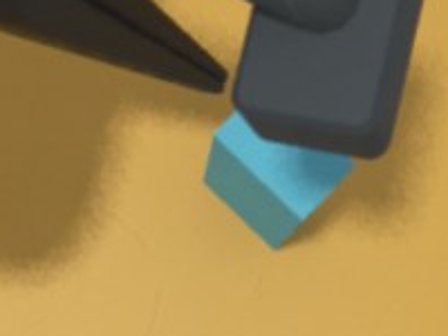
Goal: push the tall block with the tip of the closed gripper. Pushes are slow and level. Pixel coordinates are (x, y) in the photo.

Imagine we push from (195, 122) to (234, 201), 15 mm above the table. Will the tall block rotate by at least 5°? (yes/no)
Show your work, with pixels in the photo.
In the photo, it goes mostly down.
The center of mass is at (271, 174). Projected to the push's height, it's at (263, 188).
The push's line passes left of the center of mass.
Pushing down, left of the center of mass, turns it counterclockwise.
Answer: yes
